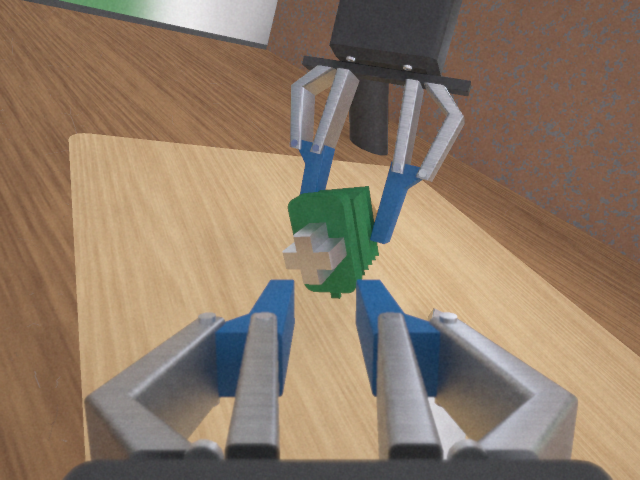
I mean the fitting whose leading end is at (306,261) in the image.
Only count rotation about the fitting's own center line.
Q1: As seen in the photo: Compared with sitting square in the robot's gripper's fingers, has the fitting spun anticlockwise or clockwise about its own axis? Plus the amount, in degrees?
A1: Anticlockwise, 19 degrees
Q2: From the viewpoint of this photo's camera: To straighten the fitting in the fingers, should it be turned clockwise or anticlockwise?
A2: Clockwise
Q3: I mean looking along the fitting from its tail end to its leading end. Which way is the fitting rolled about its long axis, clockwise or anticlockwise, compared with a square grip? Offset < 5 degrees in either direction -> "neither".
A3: Clockwise
